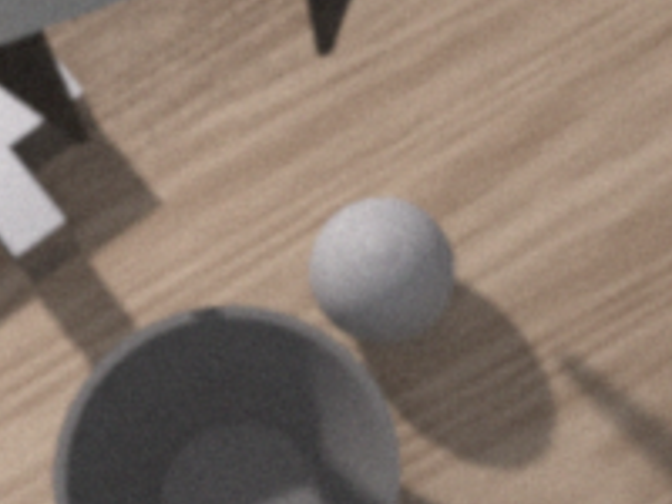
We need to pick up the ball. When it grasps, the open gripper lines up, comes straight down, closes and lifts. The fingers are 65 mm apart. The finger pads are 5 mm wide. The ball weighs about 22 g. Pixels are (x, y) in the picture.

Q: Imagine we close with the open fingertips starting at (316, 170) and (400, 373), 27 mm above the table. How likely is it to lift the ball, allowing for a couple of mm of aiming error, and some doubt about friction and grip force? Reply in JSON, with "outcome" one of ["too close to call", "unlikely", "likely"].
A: {"outcome": "too close to call"}
